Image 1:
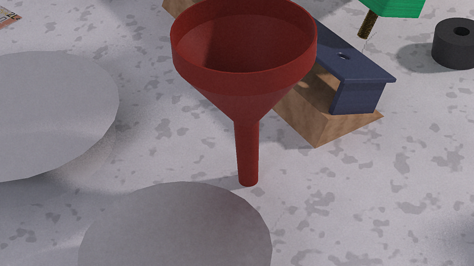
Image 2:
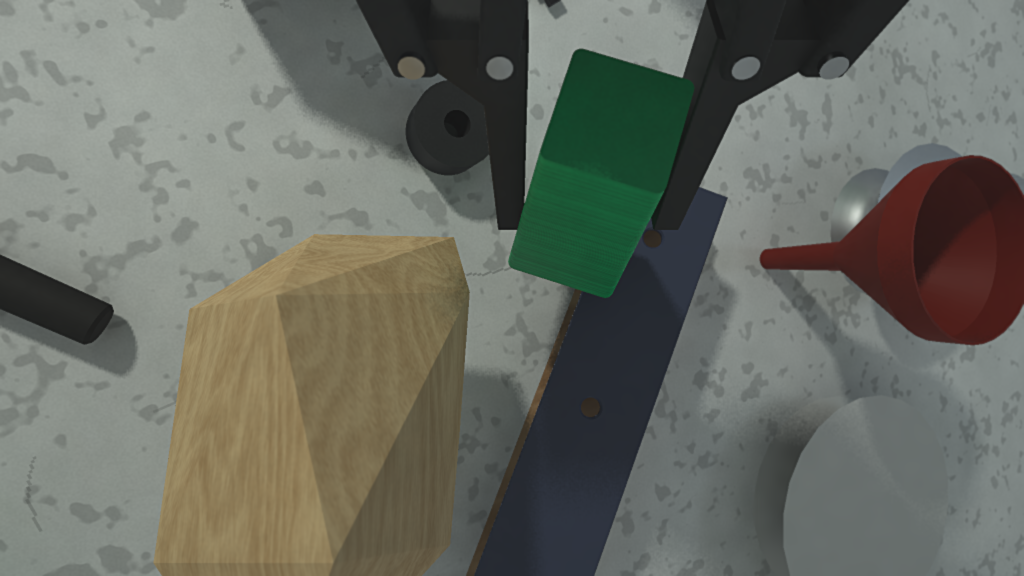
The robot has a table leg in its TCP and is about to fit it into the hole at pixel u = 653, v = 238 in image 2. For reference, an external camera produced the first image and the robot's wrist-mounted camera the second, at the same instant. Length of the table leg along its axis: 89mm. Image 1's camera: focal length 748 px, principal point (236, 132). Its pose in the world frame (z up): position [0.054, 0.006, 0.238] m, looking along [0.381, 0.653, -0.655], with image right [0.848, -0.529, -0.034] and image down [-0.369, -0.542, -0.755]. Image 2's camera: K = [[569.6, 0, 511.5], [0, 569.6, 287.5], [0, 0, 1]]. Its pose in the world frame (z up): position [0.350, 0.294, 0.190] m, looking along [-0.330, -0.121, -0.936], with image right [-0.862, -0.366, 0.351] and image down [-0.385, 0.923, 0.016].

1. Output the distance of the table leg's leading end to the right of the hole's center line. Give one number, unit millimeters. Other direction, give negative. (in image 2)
-30
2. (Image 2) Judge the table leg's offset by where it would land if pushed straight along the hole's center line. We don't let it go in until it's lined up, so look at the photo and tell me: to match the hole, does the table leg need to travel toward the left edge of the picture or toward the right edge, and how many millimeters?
Toward the right edge, 30 mm
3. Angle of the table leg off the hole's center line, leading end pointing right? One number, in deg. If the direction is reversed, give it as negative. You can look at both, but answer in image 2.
-1
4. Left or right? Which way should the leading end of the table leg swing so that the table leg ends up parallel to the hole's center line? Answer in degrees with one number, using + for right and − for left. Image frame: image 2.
+1
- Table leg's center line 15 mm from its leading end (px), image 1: (374, 11)
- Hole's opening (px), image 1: (343, 55)
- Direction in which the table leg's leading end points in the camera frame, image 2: [-0.01, 0.20, 0.98]
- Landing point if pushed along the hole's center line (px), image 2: (565, 253)
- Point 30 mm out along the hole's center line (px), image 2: (678, 215)
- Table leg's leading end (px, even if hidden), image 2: (566, 251)
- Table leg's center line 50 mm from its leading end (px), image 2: (587, 197)
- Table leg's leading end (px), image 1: (361, 36)
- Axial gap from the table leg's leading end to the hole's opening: 3 mm
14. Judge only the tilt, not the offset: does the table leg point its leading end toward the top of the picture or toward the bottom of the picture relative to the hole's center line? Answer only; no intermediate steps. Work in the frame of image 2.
Down
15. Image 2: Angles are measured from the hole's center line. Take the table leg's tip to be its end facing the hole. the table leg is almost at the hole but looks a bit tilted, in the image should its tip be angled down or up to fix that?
its tip should be angled up.
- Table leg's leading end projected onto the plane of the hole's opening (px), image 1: (359, 41)
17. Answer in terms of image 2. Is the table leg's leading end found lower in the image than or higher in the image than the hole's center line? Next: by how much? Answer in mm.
Lower, 5 mm
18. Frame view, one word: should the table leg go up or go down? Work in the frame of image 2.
up
